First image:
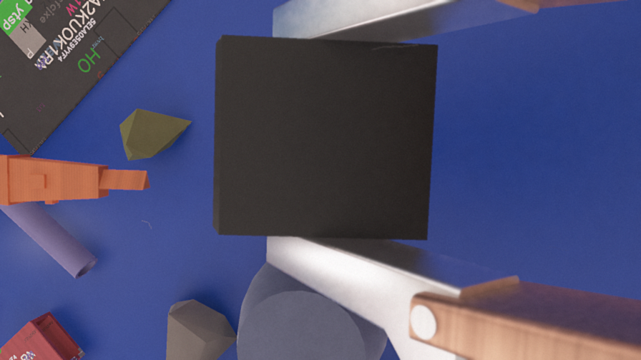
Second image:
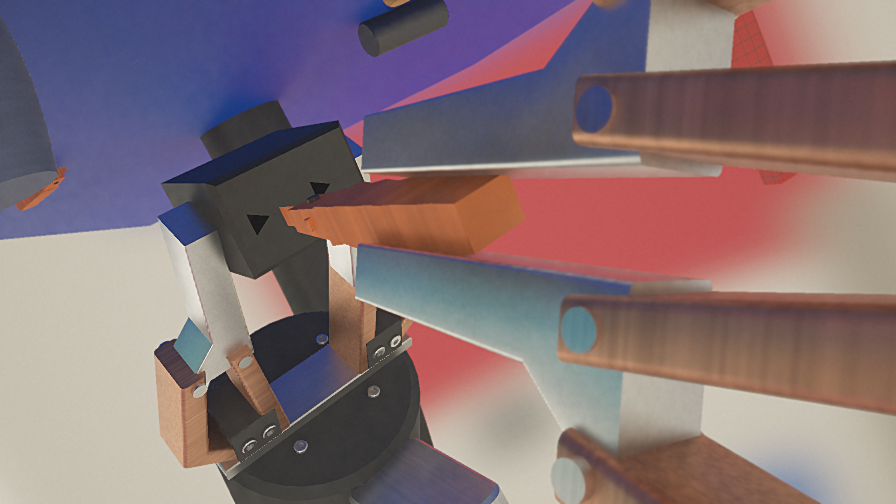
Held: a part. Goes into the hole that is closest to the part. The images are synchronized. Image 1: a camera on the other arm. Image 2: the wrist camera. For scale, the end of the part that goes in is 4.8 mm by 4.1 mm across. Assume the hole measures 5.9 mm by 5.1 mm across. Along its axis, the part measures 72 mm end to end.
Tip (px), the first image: (146, 182)
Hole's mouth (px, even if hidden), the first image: (222, 193)
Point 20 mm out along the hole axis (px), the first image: (131, 191)
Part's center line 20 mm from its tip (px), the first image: (58, 180)
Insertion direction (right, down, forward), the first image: [1.00, 0.03, 0.05]
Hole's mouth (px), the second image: (257, 222)
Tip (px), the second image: (288, 213)
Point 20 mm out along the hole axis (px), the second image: (291, 226)
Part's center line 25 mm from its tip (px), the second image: (338, 213)
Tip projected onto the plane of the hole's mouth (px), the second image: (260, 211)
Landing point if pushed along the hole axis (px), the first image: (223, 185)

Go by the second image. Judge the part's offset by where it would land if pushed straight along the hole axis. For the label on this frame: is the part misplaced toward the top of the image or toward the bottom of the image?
Top

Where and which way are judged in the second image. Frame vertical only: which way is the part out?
Toward the top

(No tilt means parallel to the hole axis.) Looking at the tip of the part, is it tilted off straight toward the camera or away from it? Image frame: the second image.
Away

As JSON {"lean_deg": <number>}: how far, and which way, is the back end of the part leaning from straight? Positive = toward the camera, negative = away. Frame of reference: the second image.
{"lean_deg": 2}

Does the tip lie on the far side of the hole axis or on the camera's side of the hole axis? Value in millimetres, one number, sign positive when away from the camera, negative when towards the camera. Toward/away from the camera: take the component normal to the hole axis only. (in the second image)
0

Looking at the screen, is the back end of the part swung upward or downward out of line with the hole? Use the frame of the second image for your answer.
upward

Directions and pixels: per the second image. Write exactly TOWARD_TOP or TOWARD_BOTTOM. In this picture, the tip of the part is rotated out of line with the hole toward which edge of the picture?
TOWARD_BOTTOM

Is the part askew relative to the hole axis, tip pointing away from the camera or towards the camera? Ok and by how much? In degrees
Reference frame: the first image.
3° towards

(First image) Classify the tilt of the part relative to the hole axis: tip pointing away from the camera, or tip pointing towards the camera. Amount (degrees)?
3° towards
